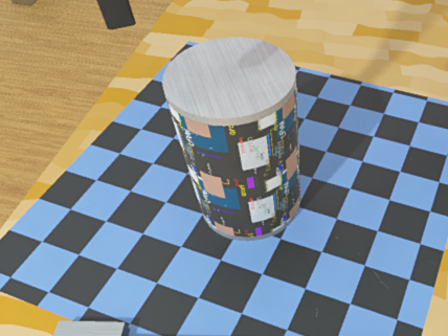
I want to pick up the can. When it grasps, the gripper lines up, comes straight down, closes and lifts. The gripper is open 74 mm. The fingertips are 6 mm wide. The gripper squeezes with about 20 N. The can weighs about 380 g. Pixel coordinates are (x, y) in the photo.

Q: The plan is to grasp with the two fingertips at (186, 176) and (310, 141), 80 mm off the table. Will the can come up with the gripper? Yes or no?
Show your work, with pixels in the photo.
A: Way in: clear.
The fingers overlap it by 30 mm from their tips.
They meet a corner or a slope.
That's too steep for friction to hold.
Answer: No
